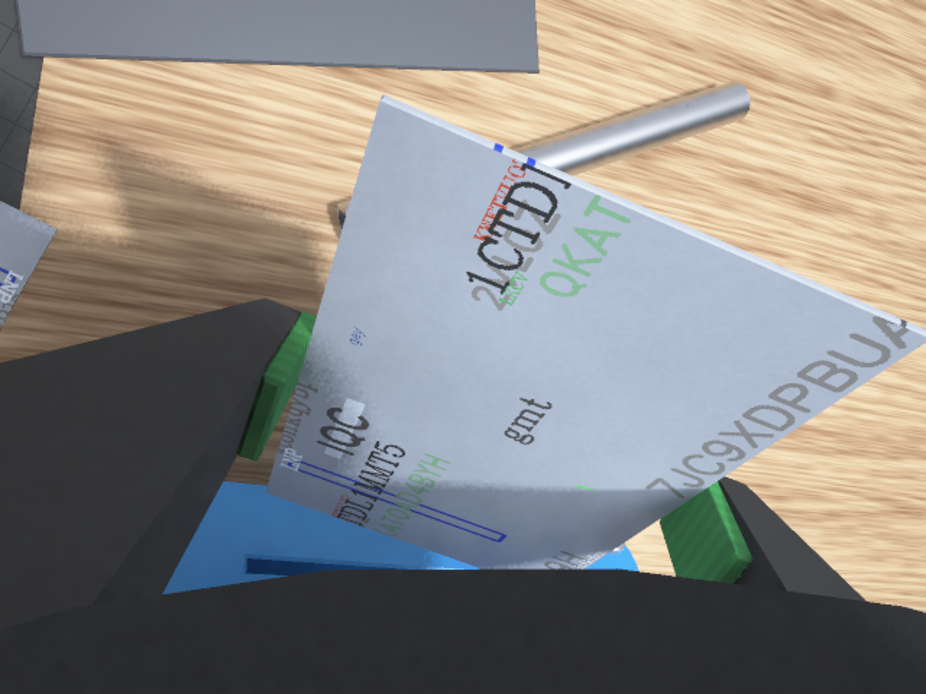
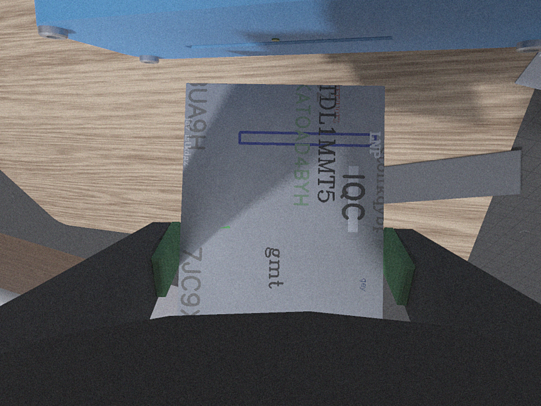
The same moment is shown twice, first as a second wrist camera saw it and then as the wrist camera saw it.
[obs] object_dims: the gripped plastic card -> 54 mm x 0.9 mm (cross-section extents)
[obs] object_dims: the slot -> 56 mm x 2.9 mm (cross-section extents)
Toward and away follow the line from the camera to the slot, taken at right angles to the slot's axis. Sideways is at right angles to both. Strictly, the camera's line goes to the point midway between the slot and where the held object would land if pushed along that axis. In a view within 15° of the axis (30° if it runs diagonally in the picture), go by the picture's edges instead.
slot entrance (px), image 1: x=399, y=574
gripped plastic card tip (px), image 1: x=411, y=542
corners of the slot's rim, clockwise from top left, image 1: x=247, y=556, x=530, y=576, x=533, y=589, x=246, y=571
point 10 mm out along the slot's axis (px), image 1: x=417, y=544
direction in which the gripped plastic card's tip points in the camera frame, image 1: [-0.32, 0.53, 0.78]
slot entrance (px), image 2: x=281, y=42
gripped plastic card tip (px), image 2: x=284, y=84
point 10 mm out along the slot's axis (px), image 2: x=279, y=82
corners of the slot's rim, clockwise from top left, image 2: x=186, y=46, x=391, y=36, x=391, y=39, x=191, y=48
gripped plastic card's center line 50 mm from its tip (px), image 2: x=280, y=269
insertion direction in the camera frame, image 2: [0.03, -0.98, -0.21]
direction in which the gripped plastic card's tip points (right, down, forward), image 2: [0.03, -1.00, 0.05]
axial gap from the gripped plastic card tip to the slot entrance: 10.7 mm
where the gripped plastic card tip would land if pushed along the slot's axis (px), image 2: x=286, y=42
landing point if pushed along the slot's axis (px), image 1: x=392, y=573
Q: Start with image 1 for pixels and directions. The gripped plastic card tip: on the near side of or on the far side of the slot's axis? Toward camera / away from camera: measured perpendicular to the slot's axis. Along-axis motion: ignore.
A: near side
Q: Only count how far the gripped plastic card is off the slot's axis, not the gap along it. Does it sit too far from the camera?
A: No.
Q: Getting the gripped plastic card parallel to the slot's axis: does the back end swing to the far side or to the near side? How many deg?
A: far side, 15°
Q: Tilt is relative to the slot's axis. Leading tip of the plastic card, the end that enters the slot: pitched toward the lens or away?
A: Away
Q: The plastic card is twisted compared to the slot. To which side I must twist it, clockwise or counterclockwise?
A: Counterclockwise
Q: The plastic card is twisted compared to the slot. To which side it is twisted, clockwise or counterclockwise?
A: Clockwise
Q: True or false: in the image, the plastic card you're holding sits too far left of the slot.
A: True
